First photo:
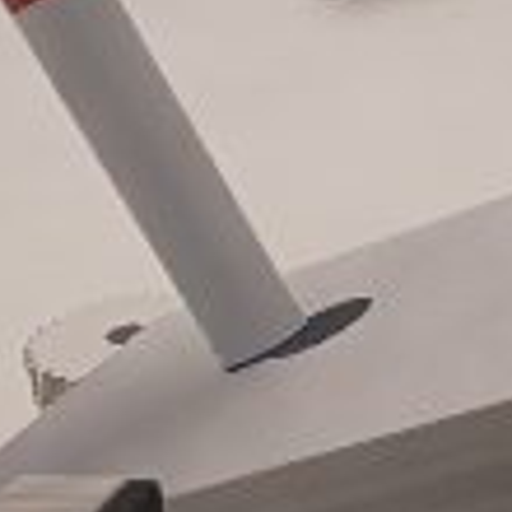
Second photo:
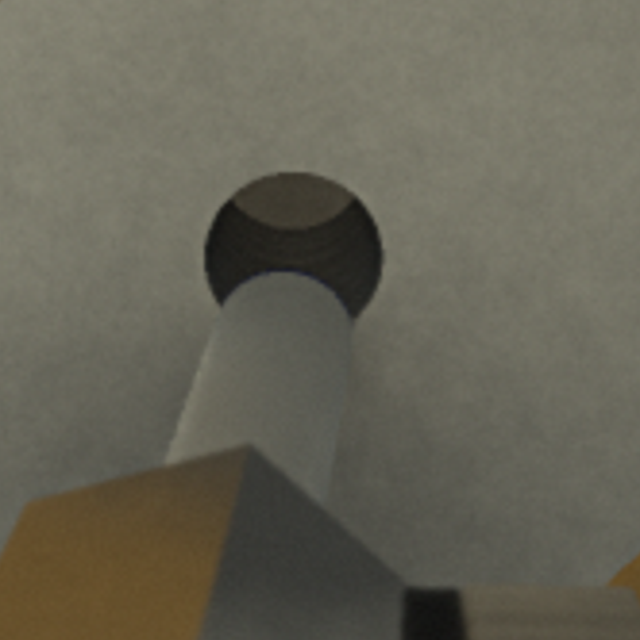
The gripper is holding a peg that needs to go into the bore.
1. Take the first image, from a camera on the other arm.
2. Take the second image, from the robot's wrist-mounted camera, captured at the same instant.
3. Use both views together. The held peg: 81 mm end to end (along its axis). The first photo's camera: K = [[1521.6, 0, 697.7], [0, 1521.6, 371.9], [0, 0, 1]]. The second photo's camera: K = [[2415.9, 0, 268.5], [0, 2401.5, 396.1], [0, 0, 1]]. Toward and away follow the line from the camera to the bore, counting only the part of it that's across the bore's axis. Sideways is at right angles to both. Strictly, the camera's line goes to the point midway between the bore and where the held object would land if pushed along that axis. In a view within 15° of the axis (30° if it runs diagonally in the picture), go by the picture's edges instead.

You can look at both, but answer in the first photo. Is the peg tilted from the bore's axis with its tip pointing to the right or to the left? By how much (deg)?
0 degrees

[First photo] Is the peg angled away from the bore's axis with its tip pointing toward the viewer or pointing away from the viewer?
toward

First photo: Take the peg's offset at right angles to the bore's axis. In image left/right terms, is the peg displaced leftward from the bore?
Yes
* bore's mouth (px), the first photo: (318, 327)
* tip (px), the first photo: (268, 348)
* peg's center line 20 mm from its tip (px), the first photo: (163, 171)
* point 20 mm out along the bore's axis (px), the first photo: (218, 151)
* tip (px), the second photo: (284, 335)
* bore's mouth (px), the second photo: (293, 258)
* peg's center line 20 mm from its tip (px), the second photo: (258, 433)
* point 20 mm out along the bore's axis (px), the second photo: (294, 347)
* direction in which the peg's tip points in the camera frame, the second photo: [0.08, -0.32, 0.94]
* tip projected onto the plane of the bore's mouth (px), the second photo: (284, 333)
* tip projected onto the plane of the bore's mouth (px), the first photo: (271, 353)

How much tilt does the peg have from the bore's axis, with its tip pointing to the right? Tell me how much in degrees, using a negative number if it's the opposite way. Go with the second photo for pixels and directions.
+4

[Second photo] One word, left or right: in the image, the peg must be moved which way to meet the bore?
right
